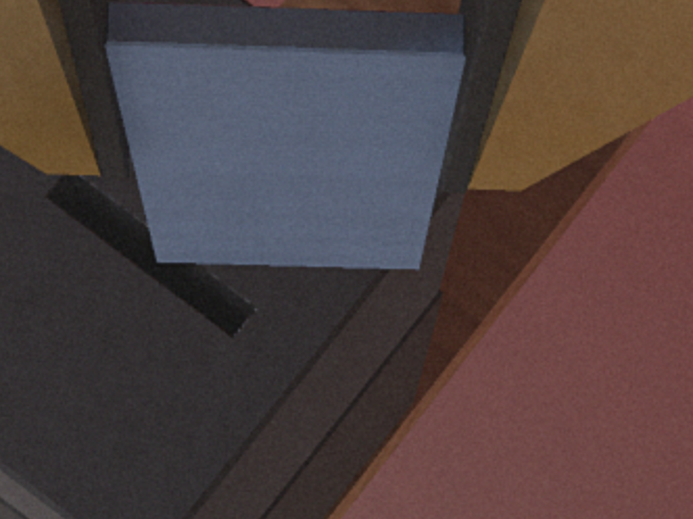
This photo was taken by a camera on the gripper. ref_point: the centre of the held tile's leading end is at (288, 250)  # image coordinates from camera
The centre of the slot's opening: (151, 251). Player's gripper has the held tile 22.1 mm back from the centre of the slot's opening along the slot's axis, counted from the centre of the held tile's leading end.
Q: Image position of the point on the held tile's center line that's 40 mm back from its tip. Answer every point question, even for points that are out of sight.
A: (286, 46)

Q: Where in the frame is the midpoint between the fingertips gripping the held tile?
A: (286, 135)

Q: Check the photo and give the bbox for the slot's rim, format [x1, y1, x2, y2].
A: [46, 168, 255, 336]

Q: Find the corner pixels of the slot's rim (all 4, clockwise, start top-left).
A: (70, 168), (255, 307), (232, 336), (46, 196)

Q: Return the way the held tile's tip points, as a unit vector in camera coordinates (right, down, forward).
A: [-0.05, 0.14, 0.99]

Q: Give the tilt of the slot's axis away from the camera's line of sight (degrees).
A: 20°

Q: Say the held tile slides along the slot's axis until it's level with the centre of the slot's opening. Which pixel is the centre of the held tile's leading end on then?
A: (289, 323)

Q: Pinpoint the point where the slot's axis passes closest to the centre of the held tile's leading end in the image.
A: (130, 169)

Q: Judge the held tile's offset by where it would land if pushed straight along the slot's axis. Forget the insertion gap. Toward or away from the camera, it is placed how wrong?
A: Too much toward the camera

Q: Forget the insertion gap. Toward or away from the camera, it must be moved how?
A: Away from the camera

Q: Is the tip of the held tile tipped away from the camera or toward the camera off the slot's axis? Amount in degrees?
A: 0°

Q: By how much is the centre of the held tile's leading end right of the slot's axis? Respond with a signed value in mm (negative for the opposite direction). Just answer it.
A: 13.0

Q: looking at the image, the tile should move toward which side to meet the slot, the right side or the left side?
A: the left side

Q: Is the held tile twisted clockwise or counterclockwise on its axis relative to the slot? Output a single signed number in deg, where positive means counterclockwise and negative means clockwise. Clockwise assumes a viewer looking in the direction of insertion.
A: 36

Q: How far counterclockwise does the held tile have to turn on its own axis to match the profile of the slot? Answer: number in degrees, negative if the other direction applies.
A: -36

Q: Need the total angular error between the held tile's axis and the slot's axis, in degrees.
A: 0°
